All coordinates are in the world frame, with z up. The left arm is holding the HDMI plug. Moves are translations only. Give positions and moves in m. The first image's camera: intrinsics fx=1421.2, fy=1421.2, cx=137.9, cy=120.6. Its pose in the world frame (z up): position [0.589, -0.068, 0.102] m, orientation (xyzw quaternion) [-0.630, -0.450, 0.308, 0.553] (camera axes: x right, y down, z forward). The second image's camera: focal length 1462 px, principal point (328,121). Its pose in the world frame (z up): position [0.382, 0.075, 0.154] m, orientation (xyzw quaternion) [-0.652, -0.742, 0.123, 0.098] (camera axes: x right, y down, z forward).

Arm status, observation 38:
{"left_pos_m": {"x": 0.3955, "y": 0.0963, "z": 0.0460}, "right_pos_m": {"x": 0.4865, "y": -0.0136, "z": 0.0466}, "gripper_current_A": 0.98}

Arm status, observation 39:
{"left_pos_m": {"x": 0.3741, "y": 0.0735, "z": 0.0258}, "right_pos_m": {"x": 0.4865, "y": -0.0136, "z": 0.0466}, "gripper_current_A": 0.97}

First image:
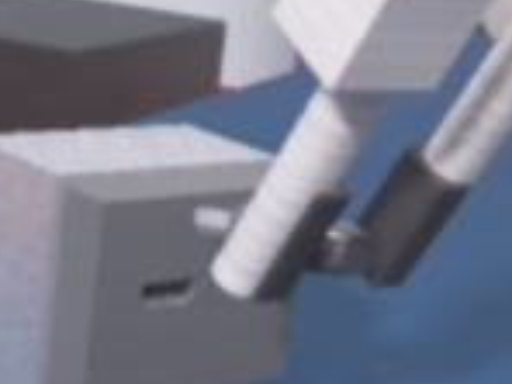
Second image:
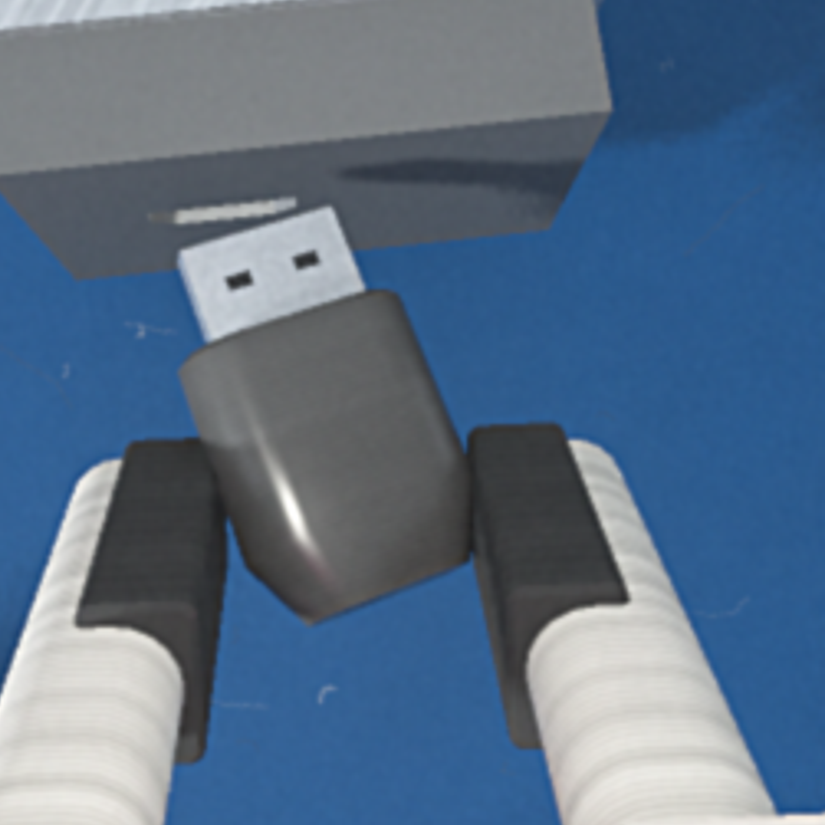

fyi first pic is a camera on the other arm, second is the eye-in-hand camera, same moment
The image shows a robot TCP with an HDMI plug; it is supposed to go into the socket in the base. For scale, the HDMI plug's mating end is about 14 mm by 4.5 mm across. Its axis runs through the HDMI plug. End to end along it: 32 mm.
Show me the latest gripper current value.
0.97 A
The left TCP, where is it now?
{"x": 0.3741, "y": 0.0735, "z": 0.0258}
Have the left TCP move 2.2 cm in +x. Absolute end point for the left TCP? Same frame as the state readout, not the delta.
{"x": 0.3961, "y": 0.0735, "z": 0.0258}
